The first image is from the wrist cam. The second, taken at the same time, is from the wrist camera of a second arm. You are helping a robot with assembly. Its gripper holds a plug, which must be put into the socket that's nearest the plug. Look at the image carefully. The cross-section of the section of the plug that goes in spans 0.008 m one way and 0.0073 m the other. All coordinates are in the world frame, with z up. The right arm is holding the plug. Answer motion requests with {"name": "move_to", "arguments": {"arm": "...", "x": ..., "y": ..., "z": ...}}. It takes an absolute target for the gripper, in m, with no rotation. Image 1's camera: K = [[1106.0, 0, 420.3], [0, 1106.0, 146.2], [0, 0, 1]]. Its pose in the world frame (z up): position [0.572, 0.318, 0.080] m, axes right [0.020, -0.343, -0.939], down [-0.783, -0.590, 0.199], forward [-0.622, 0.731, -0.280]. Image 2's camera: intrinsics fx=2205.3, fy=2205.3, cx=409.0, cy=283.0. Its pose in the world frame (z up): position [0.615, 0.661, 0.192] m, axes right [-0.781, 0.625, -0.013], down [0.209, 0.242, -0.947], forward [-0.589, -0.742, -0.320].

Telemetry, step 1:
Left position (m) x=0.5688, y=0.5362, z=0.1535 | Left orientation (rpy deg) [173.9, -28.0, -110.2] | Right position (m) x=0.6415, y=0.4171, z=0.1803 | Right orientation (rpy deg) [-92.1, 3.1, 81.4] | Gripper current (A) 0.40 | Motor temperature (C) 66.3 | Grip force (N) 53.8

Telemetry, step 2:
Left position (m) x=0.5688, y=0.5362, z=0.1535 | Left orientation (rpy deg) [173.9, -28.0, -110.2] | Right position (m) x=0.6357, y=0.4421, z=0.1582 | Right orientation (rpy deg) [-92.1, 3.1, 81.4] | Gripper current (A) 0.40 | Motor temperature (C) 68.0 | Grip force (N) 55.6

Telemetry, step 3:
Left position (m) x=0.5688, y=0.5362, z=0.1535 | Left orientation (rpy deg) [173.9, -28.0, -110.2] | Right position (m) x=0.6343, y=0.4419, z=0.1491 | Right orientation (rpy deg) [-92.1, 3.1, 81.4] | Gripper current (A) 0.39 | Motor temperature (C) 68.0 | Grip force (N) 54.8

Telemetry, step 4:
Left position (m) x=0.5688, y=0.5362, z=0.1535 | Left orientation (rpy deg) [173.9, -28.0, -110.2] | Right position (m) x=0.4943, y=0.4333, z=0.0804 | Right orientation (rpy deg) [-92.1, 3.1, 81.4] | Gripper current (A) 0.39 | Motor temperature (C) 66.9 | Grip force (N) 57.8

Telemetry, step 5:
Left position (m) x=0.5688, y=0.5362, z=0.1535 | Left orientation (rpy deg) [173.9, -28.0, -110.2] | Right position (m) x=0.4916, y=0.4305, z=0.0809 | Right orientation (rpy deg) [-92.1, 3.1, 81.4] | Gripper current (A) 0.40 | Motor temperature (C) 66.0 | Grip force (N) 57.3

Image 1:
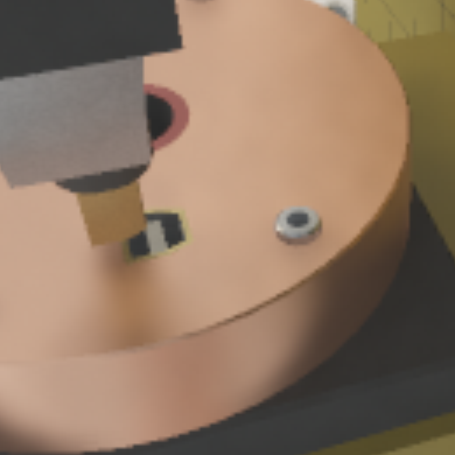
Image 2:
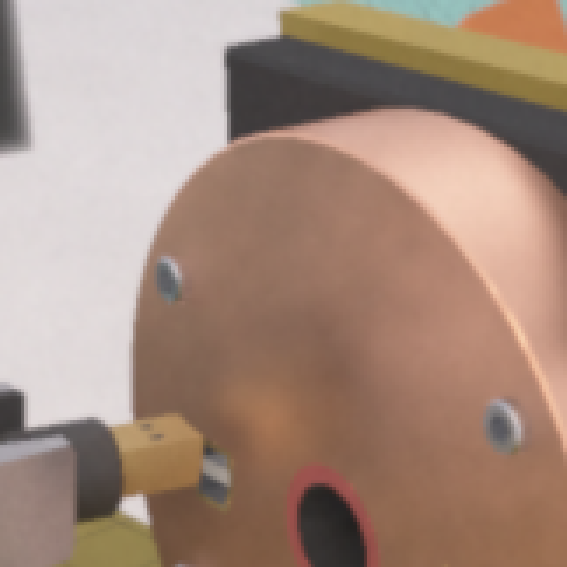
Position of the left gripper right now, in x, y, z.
x=0.5688, y=0.5362, z=0.1535
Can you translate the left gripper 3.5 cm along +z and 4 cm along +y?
{"name": "move_to", "arguments": {"arm": "left", "x": 0.5688, "y": 0.5762, "z": 0.1885}}
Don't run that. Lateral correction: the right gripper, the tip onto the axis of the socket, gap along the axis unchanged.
{"name": "move_to", "arguments": {"arm": "right", "x": 0.4916, "y": 0.4300, "z": 0.0764}}
